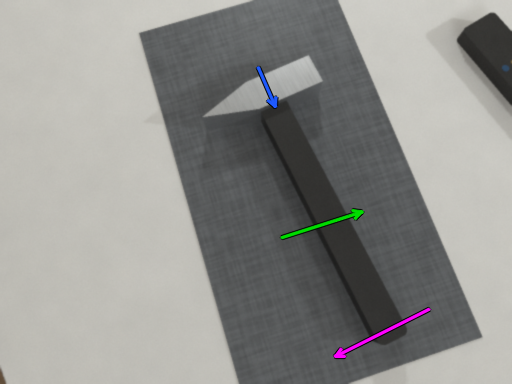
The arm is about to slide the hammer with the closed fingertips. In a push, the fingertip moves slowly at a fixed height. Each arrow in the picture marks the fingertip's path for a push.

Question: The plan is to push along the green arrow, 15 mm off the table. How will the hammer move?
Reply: It slides, and turns counterclockwise by about 20° (seen from above).
